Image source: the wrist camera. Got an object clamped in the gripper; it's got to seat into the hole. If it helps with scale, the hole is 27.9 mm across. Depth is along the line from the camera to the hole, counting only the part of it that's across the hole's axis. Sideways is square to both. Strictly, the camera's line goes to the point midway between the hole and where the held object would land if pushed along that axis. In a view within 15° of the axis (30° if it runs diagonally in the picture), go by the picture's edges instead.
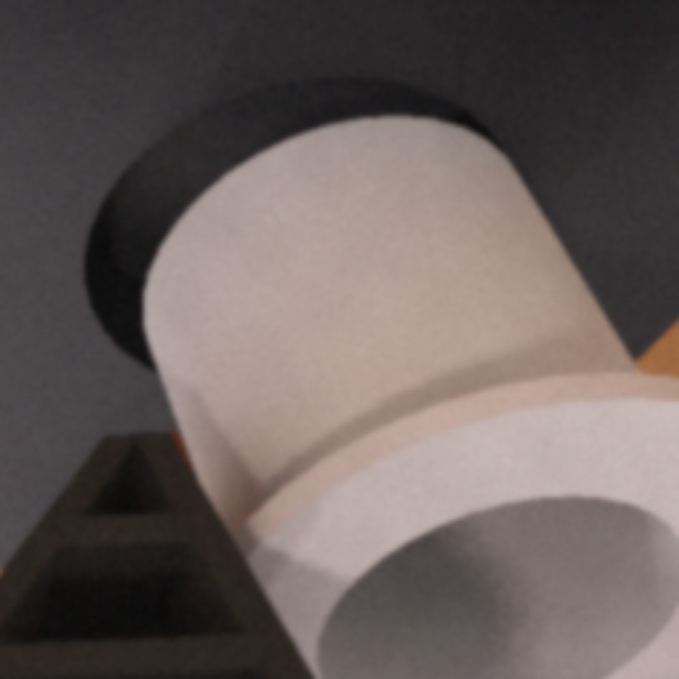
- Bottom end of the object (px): [331, 274]
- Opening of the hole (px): [294, 248]
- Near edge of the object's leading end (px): [300, 135]
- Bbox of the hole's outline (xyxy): [83, 78, 516, 393]
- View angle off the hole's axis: 42°
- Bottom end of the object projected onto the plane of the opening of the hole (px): [325, 247]
